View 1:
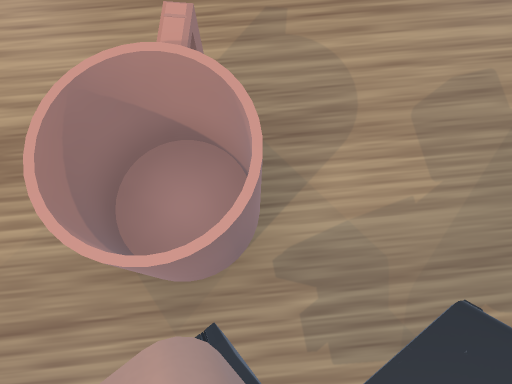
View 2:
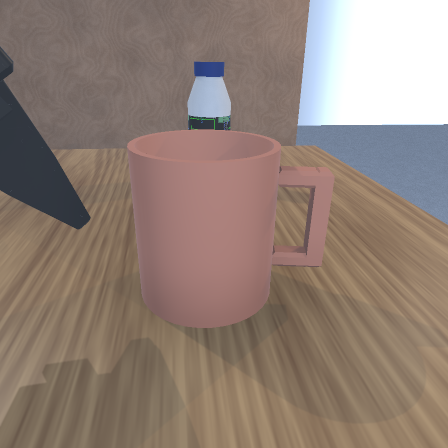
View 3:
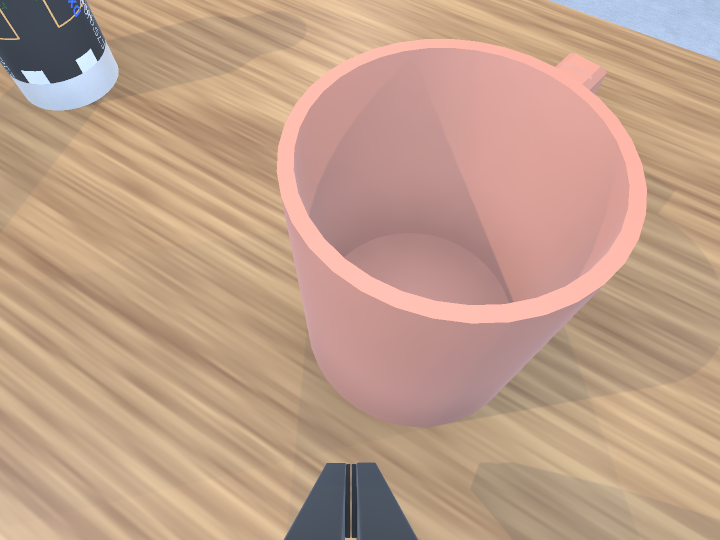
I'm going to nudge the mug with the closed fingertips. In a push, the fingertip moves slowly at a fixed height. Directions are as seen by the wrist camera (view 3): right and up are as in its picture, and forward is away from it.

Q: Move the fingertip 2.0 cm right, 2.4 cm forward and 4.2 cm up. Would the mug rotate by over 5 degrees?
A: No
